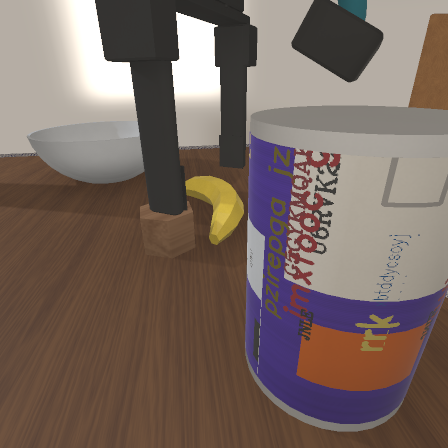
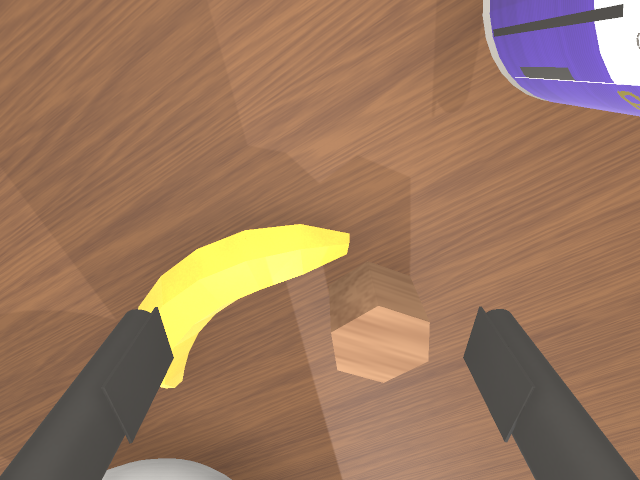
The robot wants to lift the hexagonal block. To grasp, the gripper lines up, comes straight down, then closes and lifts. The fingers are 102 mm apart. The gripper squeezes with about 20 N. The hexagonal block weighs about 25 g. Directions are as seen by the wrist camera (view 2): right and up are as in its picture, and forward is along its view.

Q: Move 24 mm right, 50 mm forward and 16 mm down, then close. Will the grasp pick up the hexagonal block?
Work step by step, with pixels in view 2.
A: Open fingertips: (264, 335) and (471, 335)
Their height above the table: 10 mm
Way in: clear.
The fingers overlap it by 21 mm from their tips.
Width at the pads: 39 mm
Once gripped, the pads press on it head-on.
Weight: about 25 g
Center of mass: (375, 320), 13 mm horizontally from the middle of where it's gripped
The pads can hold that.
Answer: Yes

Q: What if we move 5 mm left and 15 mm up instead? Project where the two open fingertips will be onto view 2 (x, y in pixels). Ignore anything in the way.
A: (151, 290) and (455, 289)
